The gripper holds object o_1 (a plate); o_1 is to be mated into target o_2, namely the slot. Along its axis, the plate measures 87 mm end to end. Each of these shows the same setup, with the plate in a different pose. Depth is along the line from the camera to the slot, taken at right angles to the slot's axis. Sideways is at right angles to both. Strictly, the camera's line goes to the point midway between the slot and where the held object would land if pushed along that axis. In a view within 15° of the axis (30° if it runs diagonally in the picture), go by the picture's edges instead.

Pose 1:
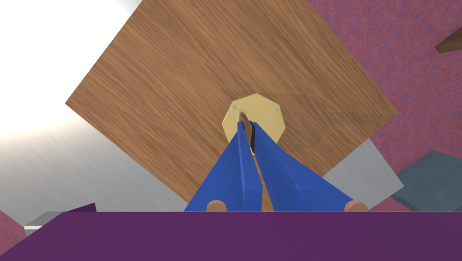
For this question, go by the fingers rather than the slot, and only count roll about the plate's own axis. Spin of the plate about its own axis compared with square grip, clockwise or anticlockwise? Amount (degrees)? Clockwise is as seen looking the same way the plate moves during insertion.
clockwise, 4°
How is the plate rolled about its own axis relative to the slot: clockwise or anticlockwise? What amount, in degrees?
0°
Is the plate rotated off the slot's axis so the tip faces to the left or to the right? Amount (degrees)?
0°
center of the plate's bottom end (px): (242, 120)
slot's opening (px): (241, 118)
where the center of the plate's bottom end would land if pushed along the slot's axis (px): (241, 118)

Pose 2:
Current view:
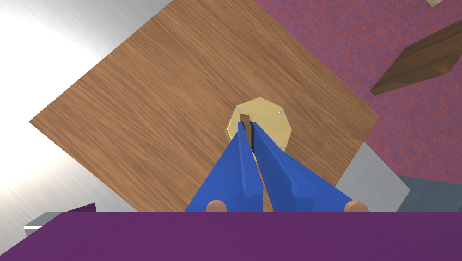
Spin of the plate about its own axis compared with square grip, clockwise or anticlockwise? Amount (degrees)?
anticlockwise, 2°
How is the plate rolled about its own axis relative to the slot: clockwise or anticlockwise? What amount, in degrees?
anticlockwise, 3°
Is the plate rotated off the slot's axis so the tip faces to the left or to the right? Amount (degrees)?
right, 8°
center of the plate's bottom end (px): (242, 120)
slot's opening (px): (247, 121)
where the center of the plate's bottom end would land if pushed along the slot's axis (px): (240, 121)

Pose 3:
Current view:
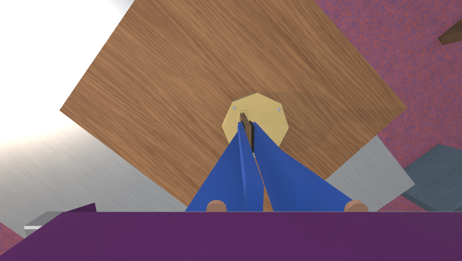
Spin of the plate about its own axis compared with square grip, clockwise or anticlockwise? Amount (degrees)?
anticlockwise, 1°
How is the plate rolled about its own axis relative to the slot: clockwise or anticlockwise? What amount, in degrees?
anticlockwise, 3°
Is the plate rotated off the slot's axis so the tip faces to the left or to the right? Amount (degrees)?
0°
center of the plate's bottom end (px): (242, 120)
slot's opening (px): (242, 119)
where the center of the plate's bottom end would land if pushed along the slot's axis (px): (241, 119)

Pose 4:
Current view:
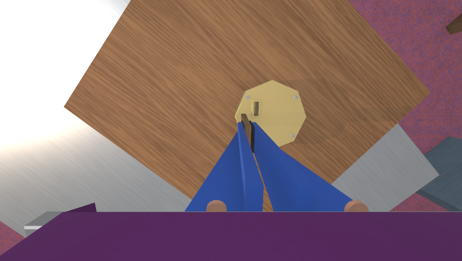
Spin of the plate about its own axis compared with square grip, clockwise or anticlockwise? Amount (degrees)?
0°
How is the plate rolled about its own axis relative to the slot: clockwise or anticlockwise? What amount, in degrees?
0°
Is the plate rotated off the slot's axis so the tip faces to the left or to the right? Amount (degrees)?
right, 1°
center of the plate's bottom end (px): (243, 120)
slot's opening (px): (256, 108)
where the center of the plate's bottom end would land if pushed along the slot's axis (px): (243, 120)

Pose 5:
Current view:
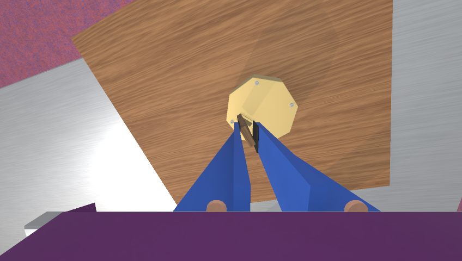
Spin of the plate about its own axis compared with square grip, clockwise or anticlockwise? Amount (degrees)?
anticlockwise, 30°
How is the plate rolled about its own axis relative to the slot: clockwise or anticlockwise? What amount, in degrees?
clockwise, 28°
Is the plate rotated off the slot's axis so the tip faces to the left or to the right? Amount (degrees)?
left, 6°
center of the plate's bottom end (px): (242, 120)
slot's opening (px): (245, 121)
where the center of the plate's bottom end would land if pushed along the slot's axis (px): (242, 119)

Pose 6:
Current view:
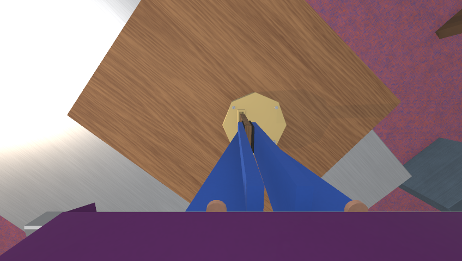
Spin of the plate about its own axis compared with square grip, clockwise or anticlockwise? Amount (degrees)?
0°
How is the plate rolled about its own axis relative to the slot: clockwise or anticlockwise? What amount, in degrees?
0°
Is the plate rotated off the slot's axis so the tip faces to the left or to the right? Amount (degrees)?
0°
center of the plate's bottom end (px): (242, 120)
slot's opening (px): (241, 118)
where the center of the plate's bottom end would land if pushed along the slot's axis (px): (241, 118)

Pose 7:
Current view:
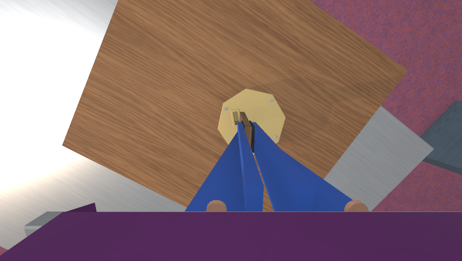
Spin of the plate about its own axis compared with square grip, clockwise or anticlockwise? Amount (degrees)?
clockwise, 1°
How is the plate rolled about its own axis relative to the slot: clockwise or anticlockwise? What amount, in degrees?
clockwise, 11°
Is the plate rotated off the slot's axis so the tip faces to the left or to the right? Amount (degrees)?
0°
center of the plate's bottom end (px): (241, 118)
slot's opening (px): (236, 118)
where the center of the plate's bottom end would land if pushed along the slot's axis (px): (241, 117)

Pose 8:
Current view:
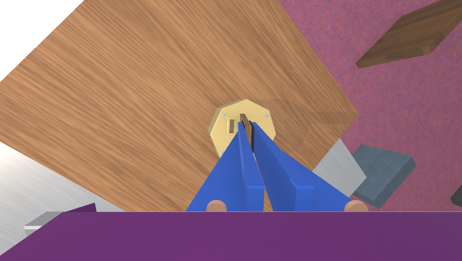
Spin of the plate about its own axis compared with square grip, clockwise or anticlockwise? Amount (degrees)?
0°
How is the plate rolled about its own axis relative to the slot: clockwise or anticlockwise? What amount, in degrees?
anticlockwise, 3°
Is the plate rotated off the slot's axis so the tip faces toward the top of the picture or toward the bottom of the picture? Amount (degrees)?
up, 9°
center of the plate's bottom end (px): (242, 120)
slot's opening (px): (231, 126)
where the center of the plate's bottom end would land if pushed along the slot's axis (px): (241, 120)
